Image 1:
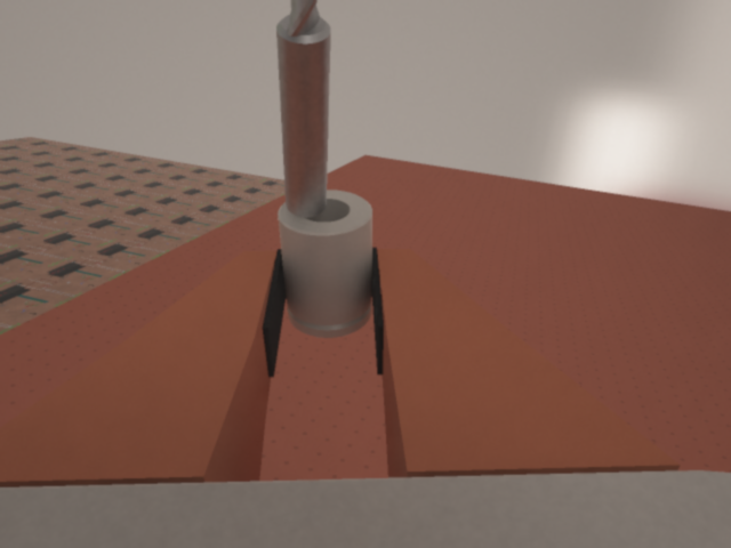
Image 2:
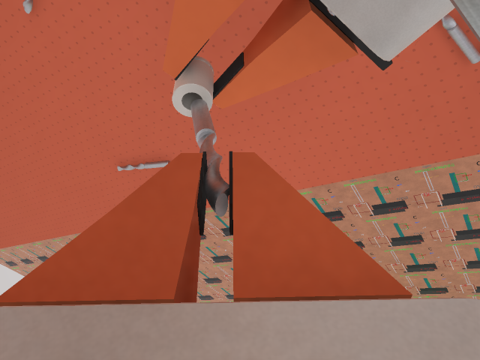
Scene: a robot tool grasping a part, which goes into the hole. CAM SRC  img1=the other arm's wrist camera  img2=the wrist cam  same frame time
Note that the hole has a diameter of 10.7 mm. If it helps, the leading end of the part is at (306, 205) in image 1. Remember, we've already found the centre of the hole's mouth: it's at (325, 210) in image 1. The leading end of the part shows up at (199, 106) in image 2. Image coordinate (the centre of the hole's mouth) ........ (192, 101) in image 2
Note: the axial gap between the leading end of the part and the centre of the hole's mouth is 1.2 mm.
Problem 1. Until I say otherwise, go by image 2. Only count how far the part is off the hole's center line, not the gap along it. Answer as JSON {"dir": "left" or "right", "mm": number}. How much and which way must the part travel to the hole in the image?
{"dir": "left", "mm": 3.6}
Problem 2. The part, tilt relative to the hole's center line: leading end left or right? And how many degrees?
5.7° left
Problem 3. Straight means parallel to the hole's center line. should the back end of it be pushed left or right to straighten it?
left
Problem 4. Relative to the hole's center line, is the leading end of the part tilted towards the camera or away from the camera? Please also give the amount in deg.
17.7° away
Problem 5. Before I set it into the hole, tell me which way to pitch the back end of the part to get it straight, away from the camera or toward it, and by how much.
Away from the camera by 17.7°
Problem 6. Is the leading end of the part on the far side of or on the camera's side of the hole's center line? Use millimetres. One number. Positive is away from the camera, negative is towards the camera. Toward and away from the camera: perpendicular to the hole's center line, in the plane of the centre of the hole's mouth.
1.8
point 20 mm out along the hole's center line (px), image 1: (320, 118)
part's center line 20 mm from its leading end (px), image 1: (305, 129)
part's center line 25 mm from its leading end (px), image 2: (203, 125)
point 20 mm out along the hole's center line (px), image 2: (189, 126)
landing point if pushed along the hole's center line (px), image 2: (199, 105)
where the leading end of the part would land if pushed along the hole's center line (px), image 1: (306, 210)
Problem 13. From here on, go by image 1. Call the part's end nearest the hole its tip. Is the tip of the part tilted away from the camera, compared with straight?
Yes
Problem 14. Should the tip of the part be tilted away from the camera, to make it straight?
No
